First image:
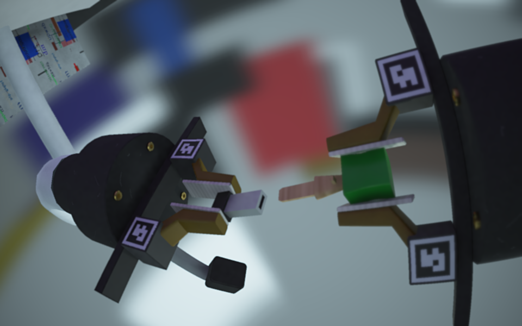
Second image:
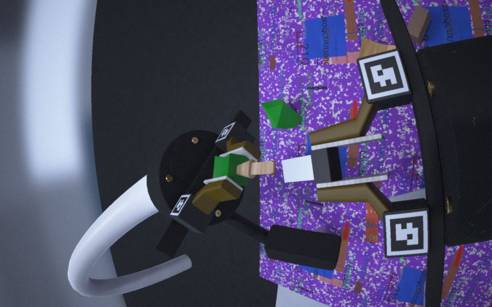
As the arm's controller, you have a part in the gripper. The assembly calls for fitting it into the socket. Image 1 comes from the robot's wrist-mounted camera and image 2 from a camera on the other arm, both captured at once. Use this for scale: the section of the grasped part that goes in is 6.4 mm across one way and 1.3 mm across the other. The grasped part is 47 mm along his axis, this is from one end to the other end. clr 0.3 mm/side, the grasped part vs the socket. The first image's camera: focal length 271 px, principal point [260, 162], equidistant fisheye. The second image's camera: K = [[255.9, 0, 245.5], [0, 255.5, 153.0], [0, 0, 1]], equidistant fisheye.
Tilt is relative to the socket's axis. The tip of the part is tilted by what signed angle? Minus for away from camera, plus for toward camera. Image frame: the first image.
+2.3°
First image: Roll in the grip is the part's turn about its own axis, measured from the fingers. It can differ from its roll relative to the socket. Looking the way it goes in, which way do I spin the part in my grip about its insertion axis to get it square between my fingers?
Counterclockwise
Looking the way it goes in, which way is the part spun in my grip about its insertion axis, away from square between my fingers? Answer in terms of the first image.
Clockwise
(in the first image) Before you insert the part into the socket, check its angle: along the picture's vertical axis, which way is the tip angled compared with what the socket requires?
Down
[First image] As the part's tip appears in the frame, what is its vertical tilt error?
Tip tilted down
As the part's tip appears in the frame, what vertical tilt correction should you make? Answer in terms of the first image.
Tip tilted up
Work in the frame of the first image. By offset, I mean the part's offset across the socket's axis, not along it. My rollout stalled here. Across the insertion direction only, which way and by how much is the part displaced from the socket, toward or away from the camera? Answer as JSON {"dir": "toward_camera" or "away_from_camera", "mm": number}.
{"dir": "away_from_camera", "mm": 2.1}
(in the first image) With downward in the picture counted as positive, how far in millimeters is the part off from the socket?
-1.7 mm
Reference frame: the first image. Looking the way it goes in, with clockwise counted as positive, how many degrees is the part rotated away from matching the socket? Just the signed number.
-12.1
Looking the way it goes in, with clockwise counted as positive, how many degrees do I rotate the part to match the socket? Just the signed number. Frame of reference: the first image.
+12.1
